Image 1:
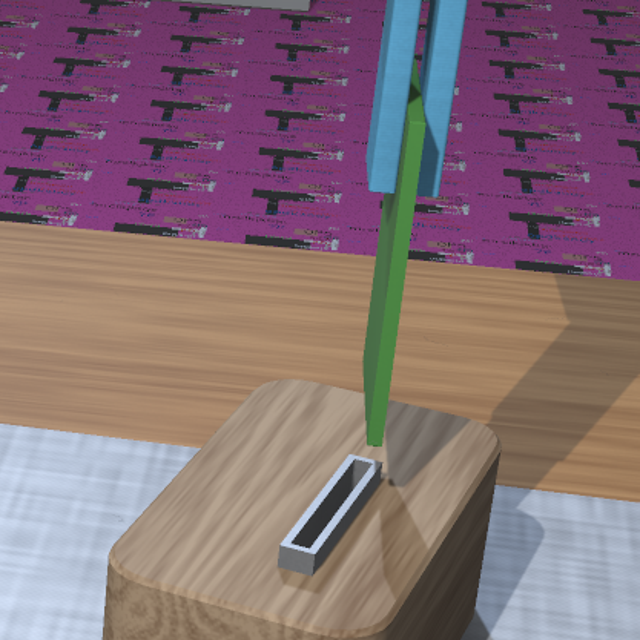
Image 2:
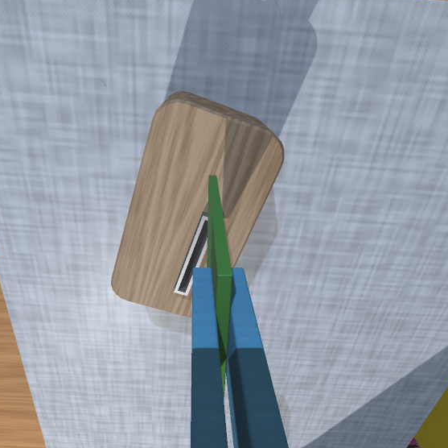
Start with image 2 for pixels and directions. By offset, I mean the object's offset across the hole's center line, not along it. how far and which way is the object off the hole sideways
7.4 mm right
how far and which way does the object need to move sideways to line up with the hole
7.4 mm left
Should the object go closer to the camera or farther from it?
Farther
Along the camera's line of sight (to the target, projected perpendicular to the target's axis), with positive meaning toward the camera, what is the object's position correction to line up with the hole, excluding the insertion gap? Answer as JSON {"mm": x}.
{"mm": -22.6}
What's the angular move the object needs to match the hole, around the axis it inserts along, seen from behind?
19 degrees clockwise
